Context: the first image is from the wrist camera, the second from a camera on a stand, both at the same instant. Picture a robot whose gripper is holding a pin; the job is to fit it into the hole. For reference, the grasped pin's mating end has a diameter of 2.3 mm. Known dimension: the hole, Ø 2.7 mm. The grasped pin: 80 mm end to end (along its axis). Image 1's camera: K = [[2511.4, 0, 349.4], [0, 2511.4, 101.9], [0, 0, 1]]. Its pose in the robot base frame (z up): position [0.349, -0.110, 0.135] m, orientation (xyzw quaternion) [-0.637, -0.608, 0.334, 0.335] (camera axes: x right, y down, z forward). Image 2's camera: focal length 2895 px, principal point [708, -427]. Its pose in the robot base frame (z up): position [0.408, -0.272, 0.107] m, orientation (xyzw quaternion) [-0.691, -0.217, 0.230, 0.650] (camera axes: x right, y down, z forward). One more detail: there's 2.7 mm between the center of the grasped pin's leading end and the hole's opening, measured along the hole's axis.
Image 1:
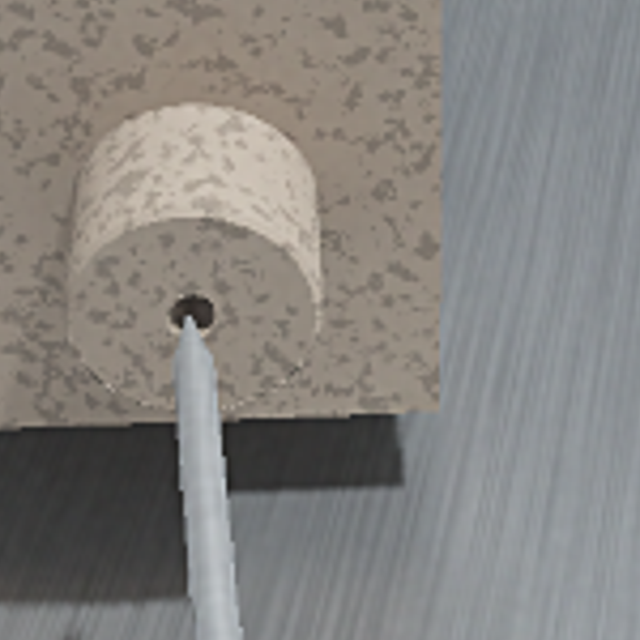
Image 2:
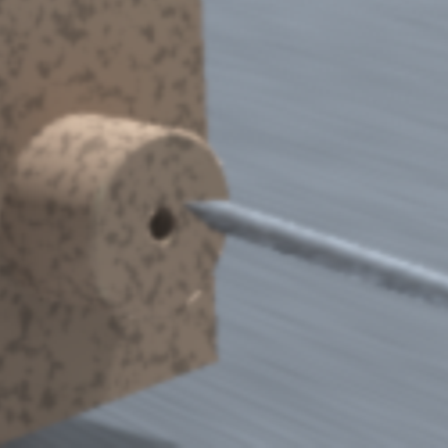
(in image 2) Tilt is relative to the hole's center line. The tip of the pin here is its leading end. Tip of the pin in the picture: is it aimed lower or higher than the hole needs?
higher
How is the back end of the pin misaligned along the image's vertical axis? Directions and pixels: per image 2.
Tilted down
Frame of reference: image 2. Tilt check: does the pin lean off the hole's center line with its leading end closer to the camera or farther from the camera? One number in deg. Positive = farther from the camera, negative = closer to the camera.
-6.9
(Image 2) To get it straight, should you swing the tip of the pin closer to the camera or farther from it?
farther
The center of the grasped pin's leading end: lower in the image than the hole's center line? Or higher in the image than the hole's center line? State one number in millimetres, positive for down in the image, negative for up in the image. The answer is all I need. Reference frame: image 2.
-1.9
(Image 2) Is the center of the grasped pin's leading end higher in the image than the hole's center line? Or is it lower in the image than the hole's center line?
higher
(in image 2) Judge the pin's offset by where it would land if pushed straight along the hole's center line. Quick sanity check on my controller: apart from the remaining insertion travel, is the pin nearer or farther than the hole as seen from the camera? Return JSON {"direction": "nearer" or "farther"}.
{"direction": "nearer"}
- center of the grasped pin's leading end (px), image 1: [188, 318]
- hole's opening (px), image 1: [192, 316]
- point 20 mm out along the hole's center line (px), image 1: [186, 558]
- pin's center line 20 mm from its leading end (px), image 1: [214, 601]
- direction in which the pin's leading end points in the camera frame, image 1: [-0.11, -0.66, 0.74]
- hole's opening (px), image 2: [163, 224]
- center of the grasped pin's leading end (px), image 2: [185, 204]
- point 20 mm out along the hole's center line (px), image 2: [344, 260]
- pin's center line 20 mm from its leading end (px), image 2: [381, 270]
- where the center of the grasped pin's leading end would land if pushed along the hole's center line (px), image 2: [162, 200]
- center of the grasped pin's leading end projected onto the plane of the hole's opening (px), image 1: [189, 289]
